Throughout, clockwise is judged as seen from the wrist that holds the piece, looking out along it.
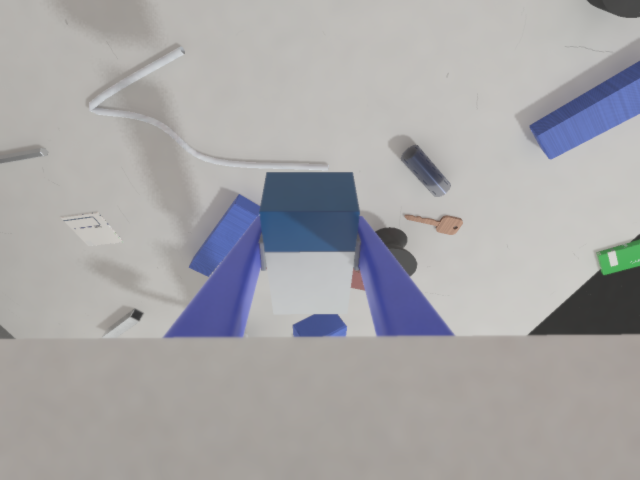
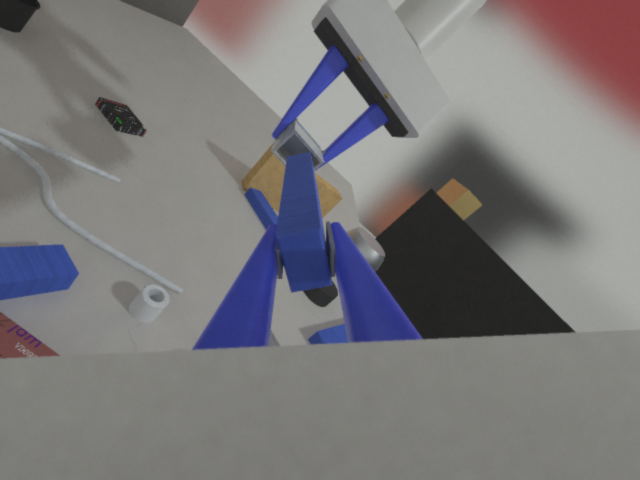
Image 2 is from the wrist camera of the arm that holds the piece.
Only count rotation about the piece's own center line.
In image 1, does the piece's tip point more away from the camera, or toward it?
Toward
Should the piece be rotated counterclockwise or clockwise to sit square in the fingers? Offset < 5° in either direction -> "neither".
Clockwise
